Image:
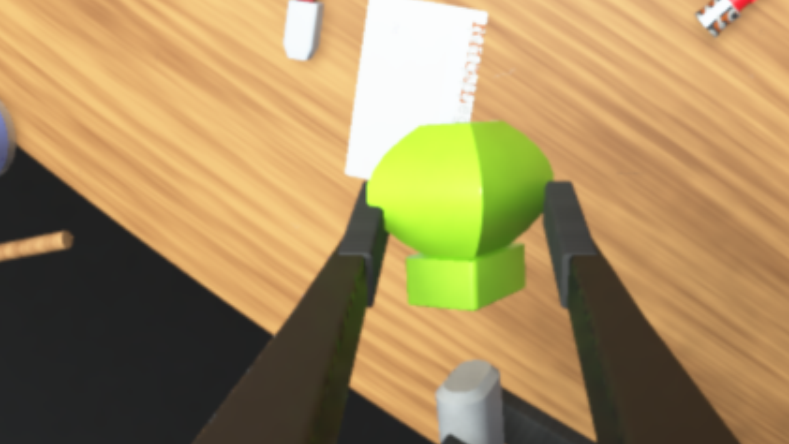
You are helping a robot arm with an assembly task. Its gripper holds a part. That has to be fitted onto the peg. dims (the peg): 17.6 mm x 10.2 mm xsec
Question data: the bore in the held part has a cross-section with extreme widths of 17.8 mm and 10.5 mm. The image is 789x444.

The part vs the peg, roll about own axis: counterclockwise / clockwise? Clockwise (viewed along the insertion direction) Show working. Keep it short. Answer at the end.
Across its leading end, its midline runs from (435, 293) to (503, 298)
Matched to the peg, that would run from (433, 294) to (505, 297)
So it's rolled about 8° clockwise
Answer: Clockwise

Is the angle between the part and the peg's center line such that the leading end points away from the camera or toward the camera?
Toward

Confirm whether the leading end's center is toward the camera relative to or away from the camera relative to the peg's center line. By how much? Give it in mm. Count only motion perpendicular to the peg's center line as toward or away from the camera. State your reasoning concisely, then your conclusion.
Leading end at (468, 296), peg at (467, 375)
Gap along the axis ≈ 15.7 mm
Pushed straight on, it lands at (473, 368)
Its miss has a component of 6.6 px away from the camera
Scale that way ≈ 2.3 px/mm
Offset = 6.6 / 2.3 = 2.9 mm
Answer: Away, 2.9 mm

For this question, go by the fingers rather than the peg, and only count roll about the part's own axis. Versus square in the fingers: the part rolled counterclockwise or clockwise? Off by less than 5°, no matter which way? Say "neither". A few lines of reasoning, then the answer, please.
Across its leading end, its midline runs from (435, 293) to (503, 298)
Square in the fingers, that would run from (430, 297) to (507, 294)
So it's rolled about 28° clockwise
Answer: Clockwise

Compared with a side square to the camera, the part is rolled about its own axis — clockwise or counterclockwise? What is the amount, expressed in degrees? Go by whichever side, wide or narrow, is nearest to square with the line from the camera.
Clockwise, 29°

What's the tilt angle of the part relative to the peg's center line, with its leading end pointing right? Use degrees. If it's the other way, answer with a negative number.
-2

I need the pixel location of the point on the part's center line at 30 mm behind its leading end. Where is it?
(463, 140)

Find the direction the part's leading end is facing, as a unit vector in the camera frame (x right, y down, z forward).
[0.04, 1.00, 0.09]

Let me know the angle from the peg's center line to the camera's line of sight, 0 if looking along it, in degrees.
63°

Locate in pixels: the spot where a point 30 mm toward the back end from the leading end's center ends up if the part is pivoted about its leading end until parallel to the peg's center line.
(457, 144)
